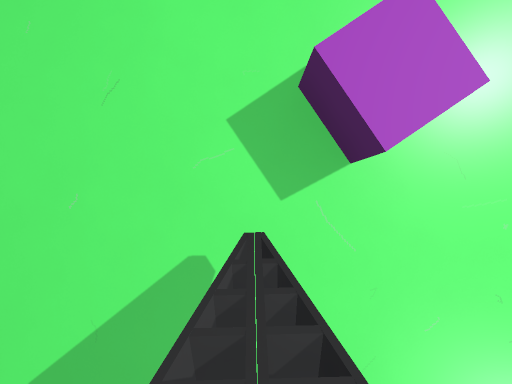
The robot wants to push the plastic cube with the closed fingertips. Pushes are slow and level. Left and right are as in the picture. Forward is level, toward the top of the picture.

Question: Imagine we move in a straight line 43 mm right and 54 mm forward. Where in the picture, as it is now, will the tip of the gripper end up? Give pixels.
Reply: [362, 106]

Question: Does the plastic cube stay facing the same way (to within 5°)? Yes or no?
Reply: Yes
